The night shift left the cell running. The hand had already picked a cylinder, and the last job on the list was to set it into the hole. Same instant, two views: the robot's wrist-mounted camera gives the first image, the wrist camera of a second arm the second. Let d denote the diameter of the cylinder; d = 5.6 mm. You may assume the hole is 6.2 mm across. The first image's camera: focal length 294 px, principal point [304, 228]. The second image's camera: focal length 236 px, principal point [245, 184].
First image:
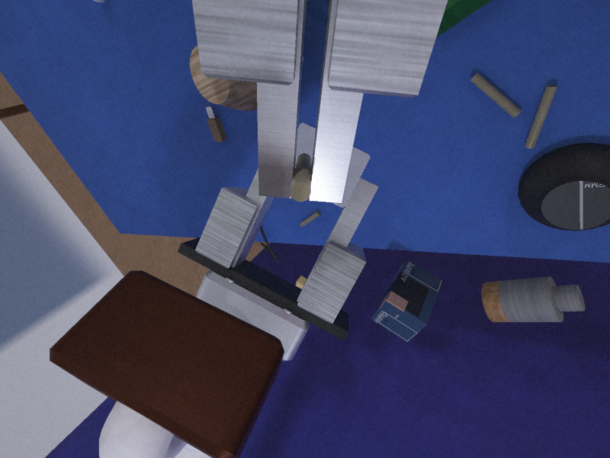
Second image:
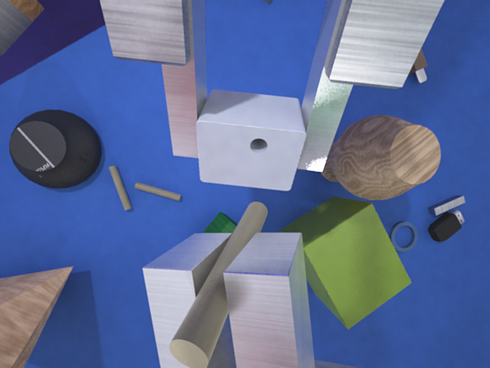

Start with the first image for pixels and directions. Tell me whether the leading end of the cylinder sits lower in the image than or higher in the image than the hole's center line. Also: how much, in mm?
higher, 2.0 mm
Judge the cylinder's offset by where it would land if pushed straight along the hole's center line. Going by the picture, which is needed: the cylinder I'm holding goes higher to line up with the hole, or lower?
lower
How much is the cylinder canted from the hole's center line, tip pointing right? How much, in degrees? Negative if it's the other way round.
-4
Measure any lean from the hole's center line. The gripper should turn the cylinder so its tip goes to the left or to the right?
So the tip goes to the right.
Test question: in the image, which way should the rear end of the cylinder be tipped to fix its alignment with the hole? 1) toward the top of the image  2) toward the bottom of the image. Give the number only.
1
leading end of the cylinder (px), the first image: [304, 160]
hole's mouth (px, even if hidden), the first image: [310, 174]
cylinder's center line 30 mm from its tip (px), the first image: [301, 183]
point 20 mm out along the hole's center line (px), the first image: [306, 168]
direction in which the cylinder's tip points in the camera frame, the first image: [0.02, -0.43, 0.90]
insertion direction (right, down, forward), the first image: [0.11, -0.07, 0.99]
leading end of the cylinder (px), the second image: [257, 210]
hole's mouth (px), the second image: [258, 146]
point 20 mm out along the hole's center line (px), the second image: [256, 184]
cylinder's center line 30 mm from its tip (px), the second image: [213, 303]
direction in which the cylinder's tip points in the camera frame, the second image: [0.28, -0.39, 0.88]
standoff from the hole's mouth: 28.2 mm
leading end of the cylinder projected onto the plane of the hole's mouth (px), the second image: [260, 150]
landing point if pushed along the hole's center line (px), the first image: [310, 170]
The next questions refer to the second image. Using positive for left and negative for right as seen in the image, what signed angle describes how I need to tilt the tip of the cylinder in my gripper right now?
12°
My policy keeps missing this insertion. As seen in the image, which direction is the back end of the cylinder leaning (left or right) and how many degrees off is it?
Left, 12 degrees
